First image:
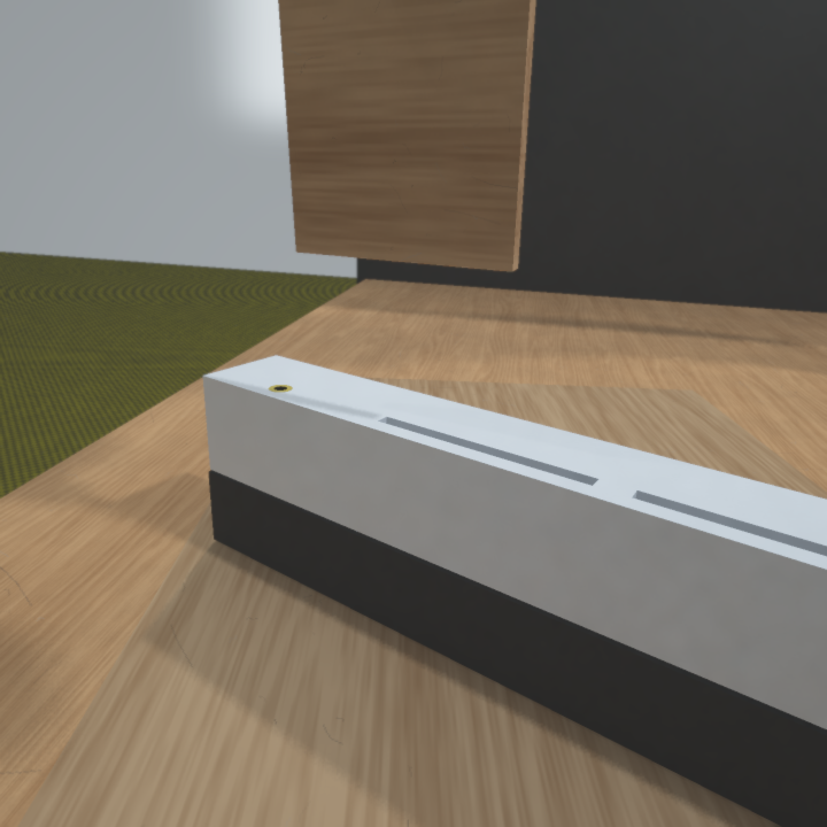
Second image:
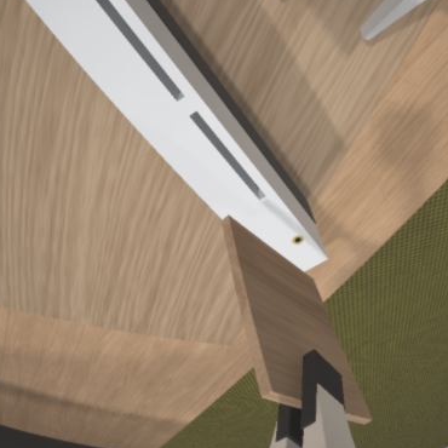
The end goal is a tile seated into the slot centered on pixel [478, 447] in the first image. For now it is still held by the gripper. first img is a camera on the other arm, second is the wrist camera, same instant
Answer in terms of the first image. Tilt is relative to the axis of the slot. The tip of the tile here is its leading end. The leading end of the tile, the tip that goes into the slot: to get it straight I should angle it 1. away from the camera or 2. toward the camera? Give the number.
2
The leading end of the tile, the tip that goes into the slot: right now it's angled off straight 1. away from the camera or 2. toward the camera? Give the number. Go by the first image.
1
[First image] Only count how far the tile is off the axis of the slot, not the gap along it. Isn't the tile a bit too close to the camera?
No
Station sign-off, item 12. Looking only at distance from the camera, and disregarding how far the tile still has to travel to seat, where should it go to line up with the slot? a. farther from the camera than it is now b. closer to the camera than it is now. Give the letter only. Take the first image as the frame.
b
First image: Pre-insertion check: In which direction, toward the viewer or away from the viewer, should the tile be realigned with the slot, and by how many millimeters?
Toward the viewer, 14.2 mm
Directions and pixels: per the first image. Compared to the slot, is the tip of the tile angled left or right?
Right.
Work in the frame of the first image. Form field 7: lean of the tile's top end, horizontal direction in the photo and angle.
Left, 2°
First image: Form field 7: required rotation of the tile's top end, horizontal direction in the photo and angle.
Right, 2°
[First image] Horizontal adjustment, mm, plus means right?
23.0 mm
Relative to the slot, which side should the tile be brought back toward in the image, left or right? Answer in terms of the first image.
Right
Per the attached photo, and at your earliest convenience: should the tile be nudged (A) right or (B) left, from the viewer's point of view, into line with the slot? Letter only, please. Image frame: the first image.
A
